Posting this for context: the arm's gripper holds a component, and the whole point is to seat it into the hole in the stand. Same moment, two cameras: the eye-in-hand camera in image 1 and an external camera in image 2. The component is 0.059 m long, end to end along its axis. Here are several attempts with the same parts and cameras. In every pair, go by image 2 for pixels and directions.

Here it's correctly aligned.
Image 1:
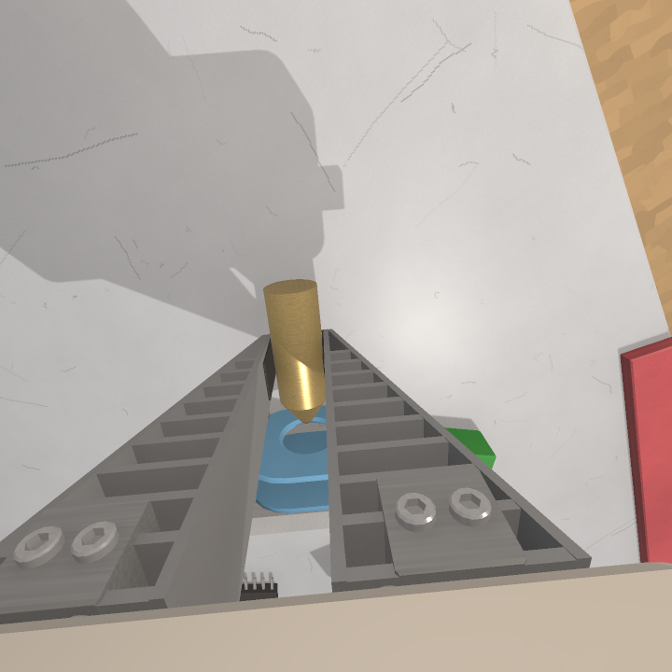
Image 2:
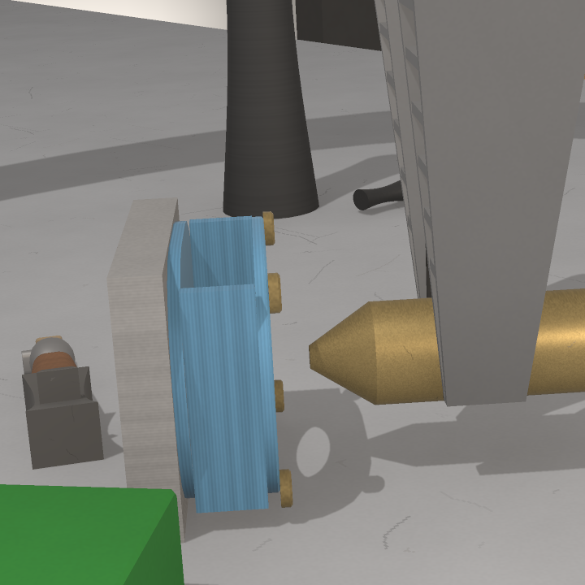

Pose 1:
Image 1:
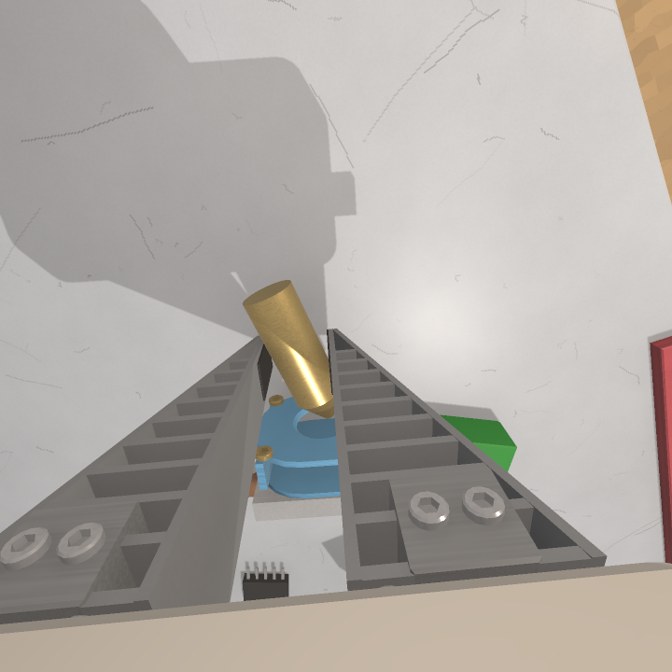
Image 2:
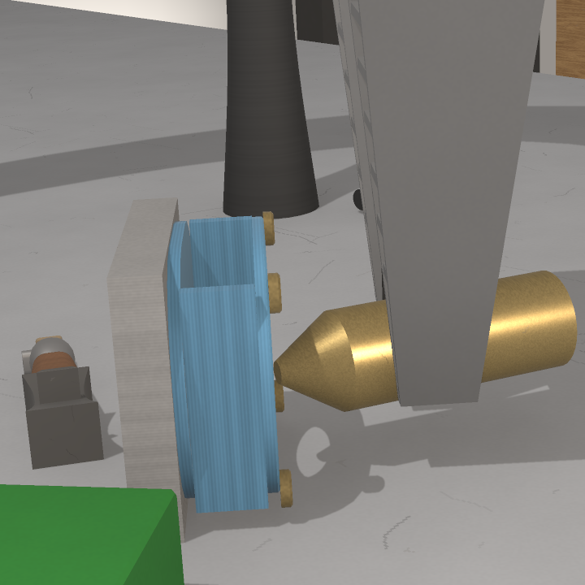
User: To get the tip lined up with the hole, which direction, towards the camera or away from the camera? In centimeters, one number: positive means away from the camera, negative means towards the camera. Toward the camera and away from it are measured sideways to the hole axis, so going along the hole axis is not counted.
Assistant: 0.21

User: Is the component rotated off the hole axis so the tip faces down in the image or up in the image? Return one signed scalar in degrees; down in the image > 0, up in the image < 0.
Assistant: 7
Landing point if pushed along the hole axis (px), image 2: (272, 372)
